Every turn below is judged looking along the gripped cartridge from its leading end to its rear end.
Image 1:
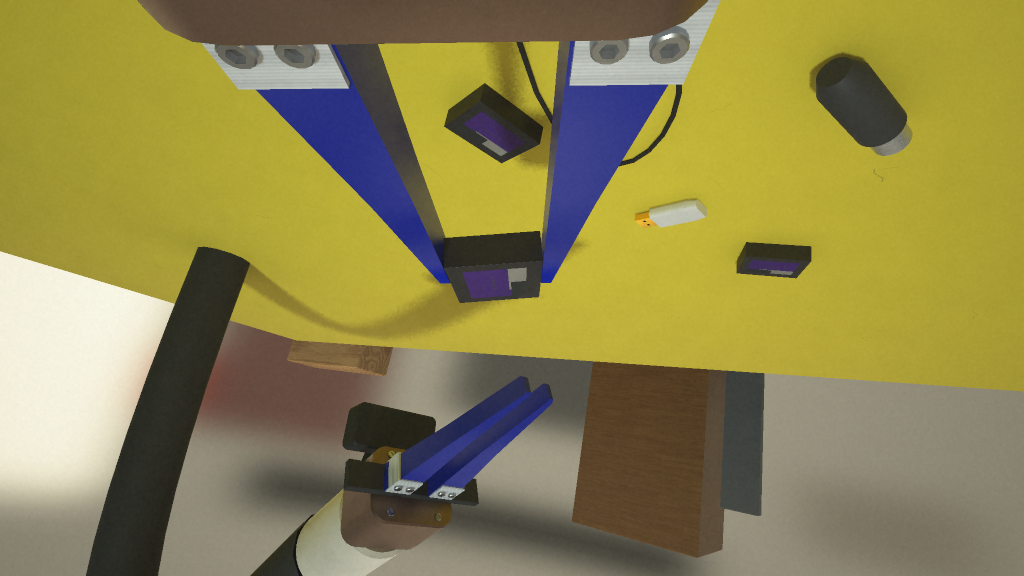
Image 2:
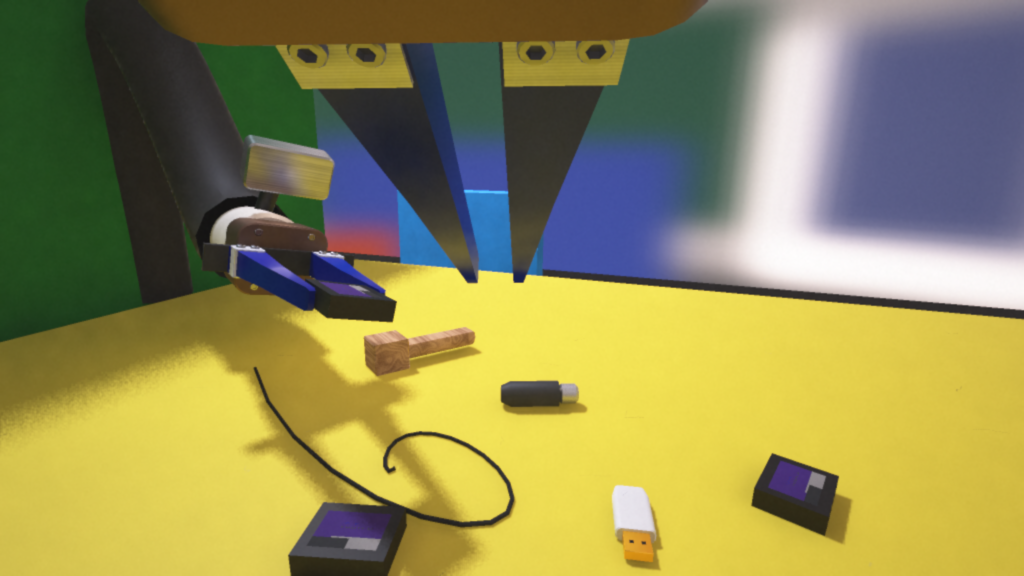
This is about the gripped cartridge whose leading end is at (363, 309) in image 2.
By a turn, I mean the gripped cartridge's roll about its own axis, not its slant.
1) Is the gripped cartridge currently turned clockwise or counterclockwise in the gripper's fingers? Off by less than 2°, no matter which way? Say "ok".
clockwise
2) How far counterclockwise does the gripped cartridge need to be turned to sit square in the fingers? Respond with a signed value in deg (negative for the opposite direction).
4
